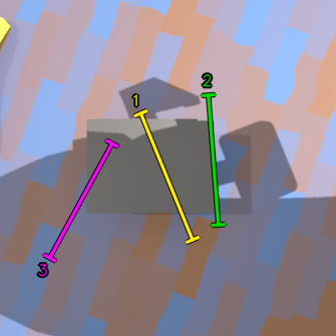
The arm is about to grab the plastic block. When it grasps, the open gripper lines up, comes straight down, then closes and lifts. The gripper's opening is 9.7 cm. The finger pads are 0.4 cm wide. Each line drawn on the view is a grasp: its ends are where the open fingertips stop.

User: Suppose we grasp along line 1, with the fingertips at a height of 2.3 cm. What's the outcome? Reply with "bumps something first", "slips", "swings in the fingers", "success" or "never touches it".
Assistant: success
